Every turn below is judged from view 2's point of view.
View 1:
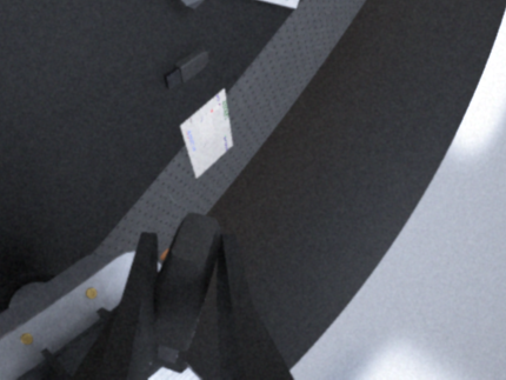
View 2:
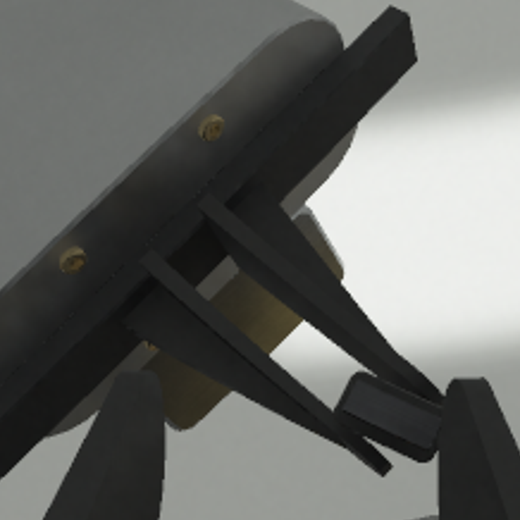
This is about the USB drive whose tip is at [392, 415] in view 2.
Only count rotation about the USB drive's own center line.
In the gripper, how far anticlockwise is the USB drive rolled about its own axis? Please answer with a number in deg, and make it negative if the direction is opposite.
15
